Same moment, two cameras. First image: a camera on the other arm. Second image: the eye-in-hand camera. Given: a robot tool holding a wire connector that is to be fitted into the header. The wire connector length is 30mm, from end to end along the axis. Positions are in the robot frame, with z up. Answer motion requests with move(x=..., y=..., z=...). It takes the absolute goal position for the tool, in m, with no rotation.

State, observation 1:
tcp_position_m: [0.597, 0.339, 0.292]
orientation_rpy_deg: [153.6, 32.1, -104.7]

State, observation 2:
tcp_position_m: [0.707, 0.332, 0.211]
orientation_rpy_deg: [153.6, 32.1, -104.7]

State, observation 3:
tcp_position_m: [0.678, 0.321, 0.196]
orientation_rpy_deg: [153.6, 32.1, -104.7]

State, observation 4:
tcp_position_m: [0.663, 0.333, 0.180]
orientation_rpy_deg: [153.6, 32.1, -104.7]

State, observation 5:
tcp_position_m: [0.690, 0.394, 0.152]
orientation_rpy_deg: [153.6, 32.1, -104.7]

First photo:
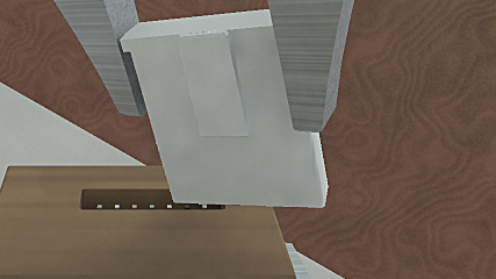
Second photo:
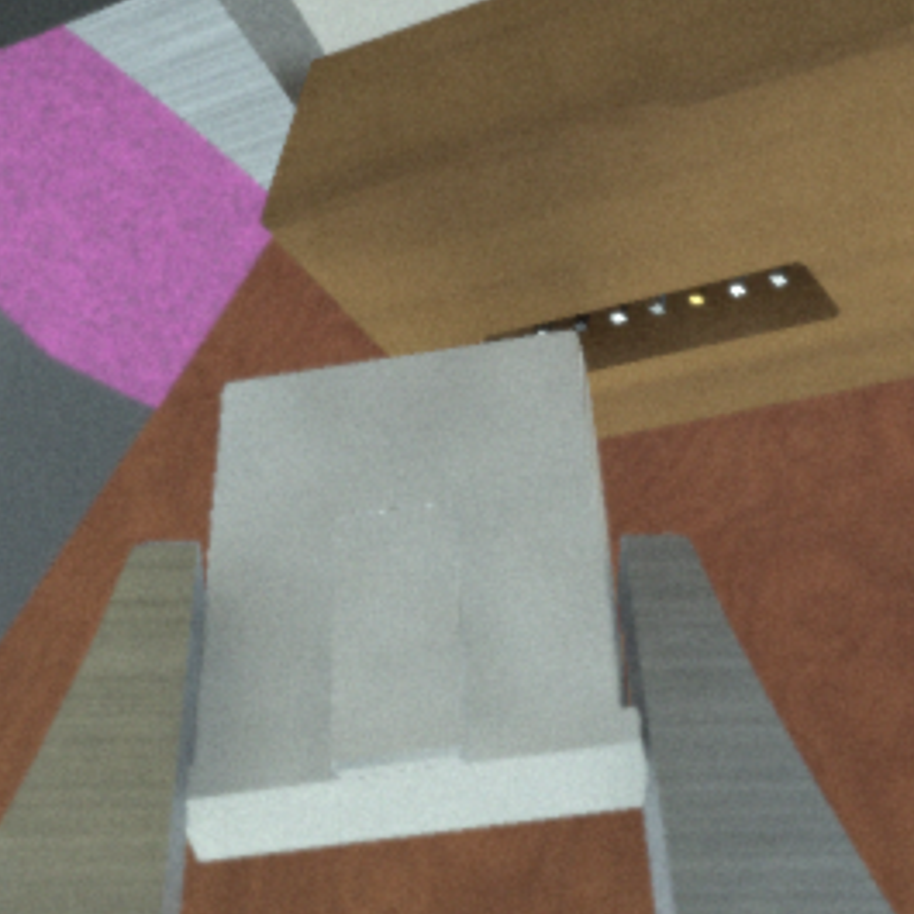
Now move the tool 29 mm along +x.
move(x=0.719, y=0.394, z=0.152)
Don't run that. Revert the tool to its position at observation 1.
move(x=0.597, y=0.339, z=0.292)
